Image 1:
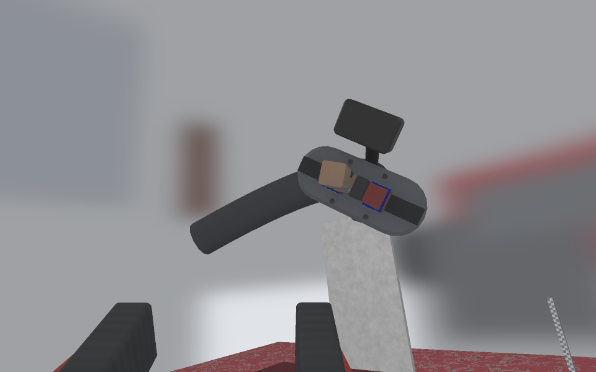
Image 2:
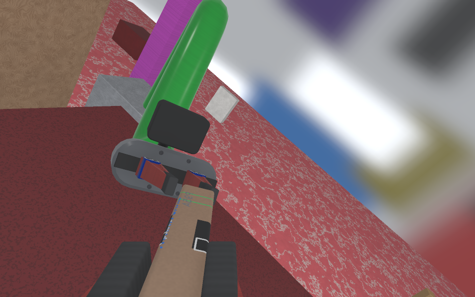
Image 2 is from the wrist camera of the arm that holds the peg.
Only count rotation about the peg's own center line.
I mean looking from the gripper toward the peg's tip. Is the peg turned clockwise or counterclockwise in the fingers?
Clockwise
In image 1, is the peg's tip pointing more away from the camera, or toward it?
Toward
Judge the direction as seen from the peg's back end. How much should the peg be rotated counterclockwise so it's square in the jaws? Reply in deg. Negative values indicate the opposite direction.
15
